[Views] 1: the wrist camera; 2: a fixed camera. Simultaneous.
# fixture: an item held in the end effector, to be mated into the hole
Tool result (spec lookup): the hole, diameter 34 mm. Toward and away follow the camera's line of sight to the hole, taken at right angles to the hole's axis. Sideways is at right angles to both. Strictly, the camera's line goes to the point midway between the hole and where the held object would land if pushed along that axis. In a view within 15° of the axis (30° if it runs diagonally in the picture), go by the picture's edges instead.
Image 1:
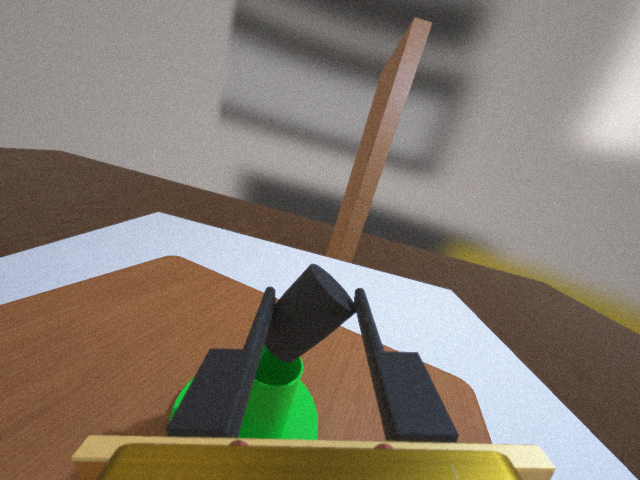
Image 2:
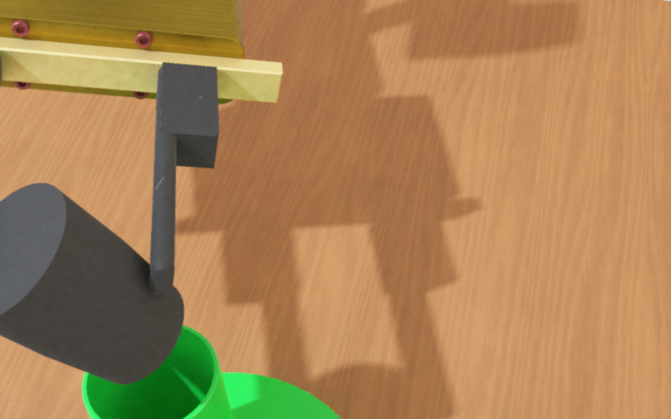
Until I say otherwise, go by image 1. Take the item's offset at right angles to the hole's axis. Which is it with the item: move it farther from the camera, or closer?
Move it farther from the camera, 1.8 mm.

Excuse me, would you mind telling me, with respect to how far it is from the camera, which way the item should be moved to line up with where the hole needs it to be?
Farther from the camera

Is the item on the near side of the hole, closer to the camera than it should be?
Yes

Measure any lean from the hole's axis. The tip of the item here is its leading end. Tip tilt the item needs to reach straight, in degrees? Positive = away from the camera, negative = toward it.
+5.8°

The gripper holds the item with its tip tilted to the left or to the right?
The tip is tilted to the left.

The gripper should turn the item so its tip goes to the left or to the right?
So the tip goes to the right.

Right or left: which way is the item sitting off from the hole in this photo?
left

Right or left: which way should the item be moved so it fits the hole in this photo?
right

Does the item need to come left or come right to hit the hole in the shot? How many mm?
Right, 0.7 mm
